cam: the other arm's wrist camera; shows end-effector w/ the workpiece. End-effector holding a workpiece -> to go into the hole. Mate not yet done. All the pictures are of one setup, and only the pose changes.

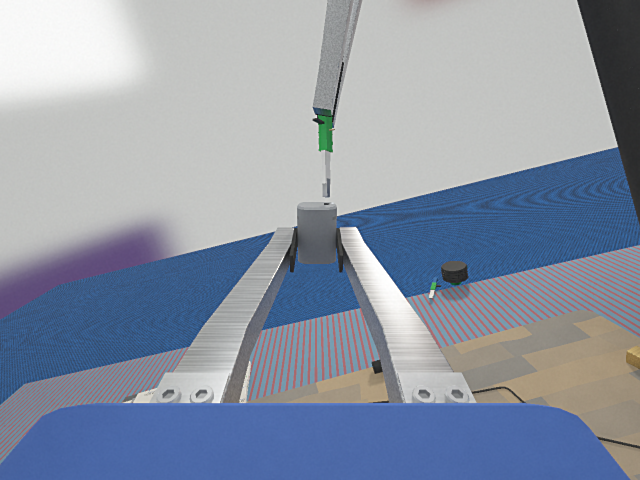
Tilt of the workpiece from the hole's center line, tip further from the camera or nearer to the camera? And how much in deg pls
17° nearer
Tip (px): (326,197)

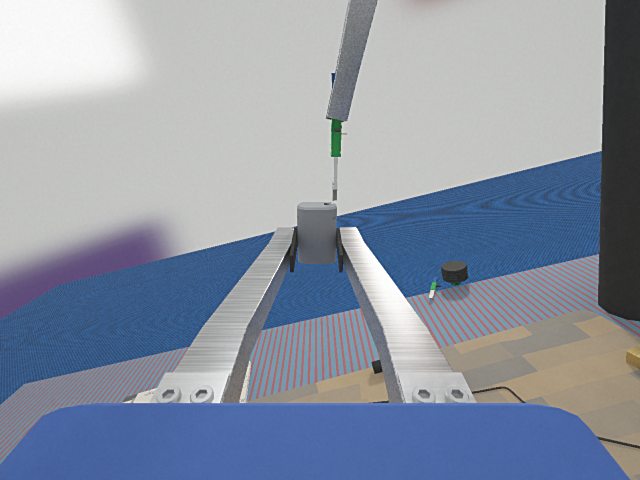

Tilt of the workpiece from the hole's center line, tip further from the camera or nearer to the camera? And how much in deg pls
10° further
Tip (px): (334,199)

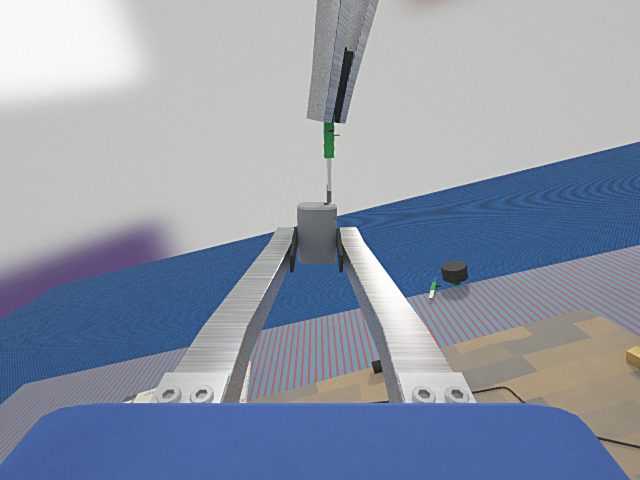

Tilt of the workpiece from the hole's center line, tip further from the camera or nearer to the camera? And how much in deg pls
6° further
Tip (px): (329,201)
